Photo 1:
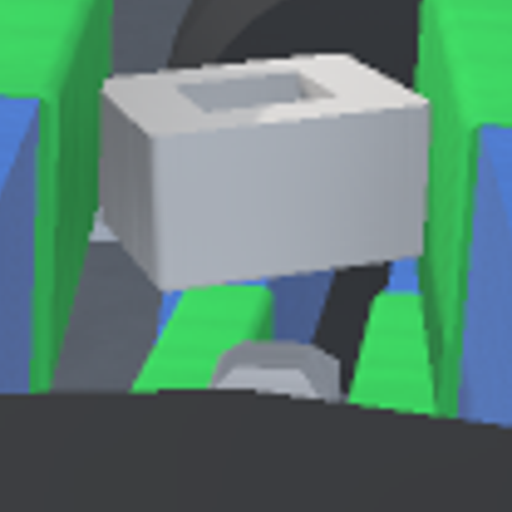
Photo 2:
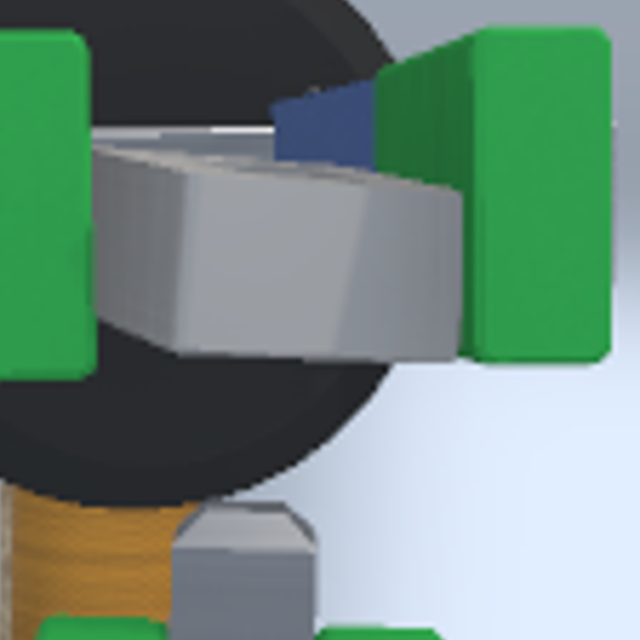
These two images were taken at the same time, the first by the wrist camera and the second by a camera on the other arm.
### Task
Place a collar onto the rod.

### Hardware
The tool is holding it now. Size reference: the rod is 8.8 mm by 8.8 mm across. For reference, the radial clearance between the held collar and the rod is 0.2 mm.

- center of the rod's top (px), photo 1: x=272, y=355
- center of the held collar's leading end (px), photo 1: x=261, y=236
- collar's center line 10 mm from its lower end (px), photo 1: x=253, y=94
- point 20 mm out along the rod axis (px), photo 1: x=272, y=84
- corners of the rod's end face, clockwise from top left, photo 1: x=243, y=340, x=309, y=344, x=301, y=370, x=234, y=366
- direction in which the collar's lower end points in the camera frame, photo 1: [0.05, 0.99, 0.14]
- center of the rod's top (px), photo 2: x=246, y=506
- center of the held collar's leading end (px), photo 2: x=257, y=335
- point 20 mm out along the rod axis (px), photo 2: x=258, y=175
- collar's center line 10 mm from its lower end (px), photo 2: x=273, y=173
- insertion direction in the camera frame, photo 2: [-0.04, 0.99, 0.16]
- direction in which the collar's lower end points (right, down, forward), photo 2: [-0.10, 0.97, 0.20]
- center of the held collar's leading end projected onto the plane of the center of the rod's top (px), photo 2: x=251, y=498
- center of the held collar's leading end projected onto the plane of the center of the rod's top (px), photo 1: x=261, y=375
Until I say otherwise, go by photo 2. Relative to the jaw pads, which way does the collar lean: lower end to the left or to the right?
left
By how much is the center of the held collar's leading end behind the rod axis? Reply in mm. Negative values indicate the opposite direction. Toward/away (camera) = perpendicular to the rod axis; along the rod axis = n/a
3.6
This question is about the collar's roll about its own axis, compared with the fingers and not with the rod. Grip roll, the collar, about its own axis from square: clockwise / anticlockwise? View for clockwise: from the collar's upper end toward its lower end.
anticlockwise
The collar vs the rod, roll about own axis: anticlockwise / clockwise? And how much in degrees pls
anticlockwise, 24°
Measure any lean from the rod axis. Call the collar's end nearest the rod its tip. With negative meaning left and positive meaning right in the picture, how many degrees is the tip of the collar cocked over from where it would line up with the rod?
-3°
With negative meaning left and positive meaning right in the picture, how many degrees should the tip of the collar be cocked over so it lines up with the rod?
3°
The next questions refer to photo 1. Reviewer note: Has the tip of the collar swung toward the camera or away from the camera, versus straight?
The tip has swung 3° toward the camera.
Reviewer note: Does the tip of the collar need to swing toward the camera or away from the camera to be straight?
The tip needs to swing 3° away from the camera.
